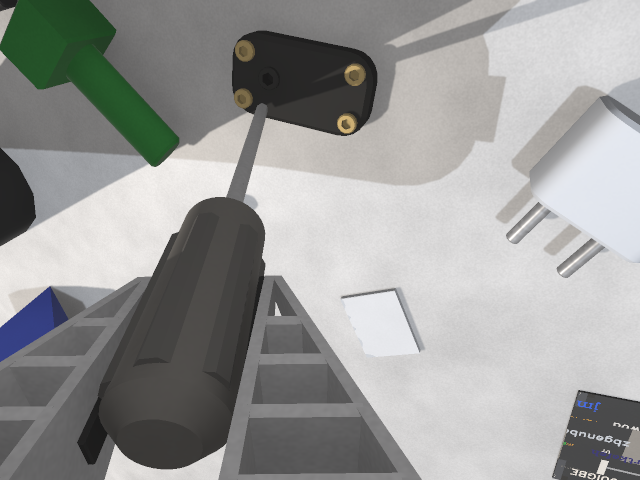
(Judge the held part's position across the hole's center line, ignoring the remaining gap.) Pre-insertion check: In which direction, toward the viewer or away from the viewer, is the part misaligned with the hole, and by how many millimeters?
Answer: Away from the viewer, 5.8 mm
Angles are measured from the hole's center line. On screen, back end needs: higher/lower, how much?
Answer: Higher, 11°
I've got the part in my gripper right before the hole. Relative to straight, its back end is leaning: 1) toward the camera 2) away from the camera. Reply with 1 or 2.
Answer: 1
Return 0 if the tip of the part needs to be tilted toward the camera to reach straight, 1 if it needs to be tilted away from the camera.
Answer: 0
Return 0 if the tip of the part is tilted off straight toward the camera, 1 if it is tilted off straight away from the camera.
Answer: 1
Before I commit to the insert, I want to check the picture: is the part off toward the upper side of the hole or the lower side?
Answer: It's off toward the lower side in the picture.
